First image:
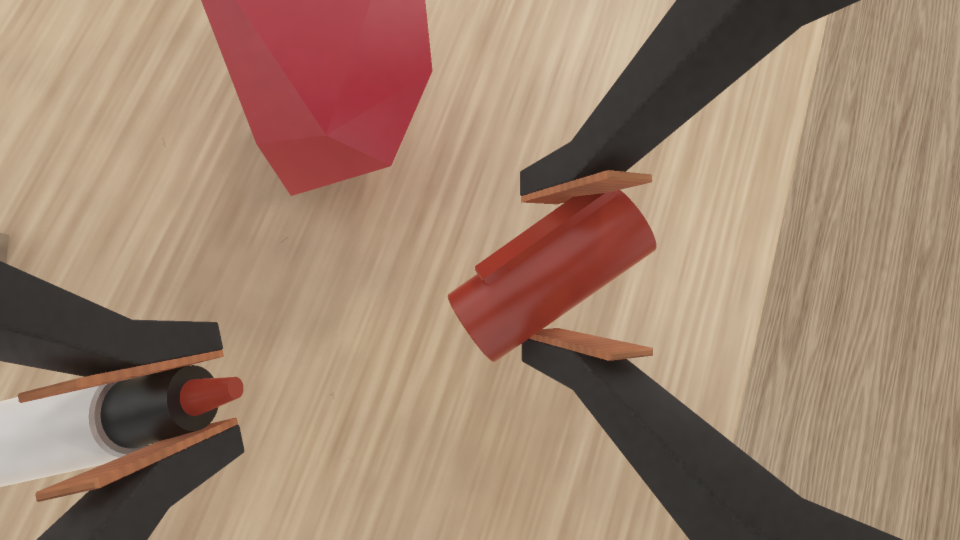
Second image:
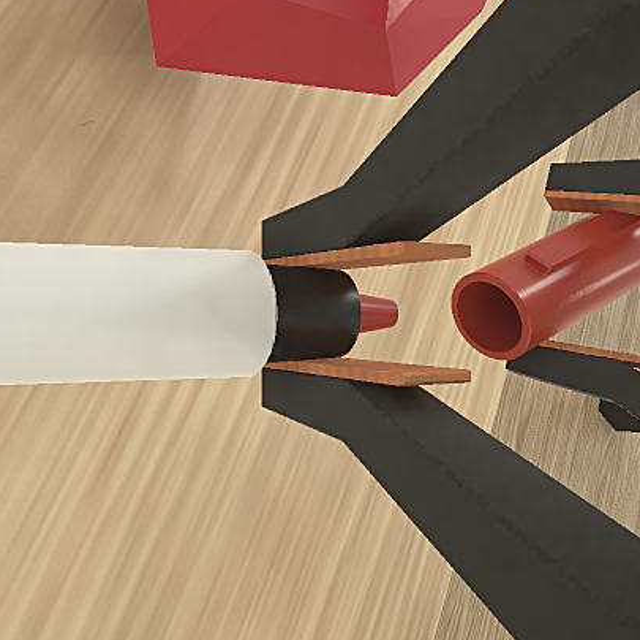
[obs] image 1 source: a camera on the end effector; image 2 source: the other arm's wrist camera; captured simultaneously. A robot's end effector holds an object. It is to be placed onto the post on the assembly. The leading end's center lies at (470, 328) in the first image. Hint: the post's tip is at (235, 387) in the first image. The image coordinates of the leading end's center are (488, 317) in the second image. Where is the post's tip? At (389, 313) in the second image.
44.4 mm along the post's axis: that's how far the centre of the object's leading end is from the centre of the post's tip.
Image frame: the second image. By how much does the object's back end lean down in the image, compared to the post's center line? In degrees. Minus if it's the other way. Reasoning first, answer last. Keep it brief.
Leading end at (488, 317)
30 mm back along its center line: (576, 269)
If it were straight, that would be at (593, 317)
The difference has a component of 47.4 px up in the image
At about 4.38 px/mm, that's 47.4 / 4.38 = 10.8 mm
Its back end leans asin(10.8 / 30) = 21° that way, so its leading end points down in the image
Answer: -21
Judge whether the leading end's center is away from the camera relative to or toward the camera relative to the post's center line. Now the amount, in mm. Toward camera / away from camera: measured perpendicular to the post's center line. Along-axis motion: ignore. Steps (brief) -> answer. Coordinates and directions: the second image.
The second image: leading end at (488, 317), post at (389, 313)
The first image: leading end at (470, 328), post at (235, 387)
Let g be the gap along the axis, d the offset away from the second image's camera, and s the offset downward in the second image
s ≈ 0.7 mm
In the second image it looks 20.1 mm out along the axis: 0.81 g - 0.59 d = 20.1
In the first image it looks 51.3 mm out along the axis: 0.78 g + 0.63 d + 0.04 s = 51.3
Solving: g = 44.2 mm, d = 26.6 mm
Answer: away, 26.6 mm
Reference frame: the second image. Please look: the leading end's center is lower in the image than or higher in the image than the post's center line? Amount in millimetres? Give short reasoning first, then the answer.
Leading end at (488, 317), post at (389, 313)
Gap along the axis ≈ 44.4 mm
Pushed straight on, it lands at (304, 317)
Its miss has a component of 4.0 px down in the image
Scale that way ≈ 5.74 px/mm
Offset = 4.0 / 5.74 = 0.7 mm
Answer: lower, 0.7 mm
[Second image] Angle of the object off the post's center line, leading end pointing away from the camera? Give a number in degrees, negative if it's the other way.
-5
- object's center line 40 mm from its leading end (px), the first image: (606, 233)
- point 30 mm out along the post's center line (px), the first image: (372, 355)
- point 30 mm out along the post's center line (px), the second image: (537, 313)
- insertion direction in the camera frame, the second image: [-0.94, 0.00, -0.34]
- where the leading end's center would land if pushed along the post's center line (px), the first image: (308, 367)
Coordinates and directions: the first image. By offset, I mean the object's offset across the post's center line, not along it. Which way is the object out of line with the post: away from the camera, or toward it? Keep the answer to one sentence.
It is out of line away from the camera.
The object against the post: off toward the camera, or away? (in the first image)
away
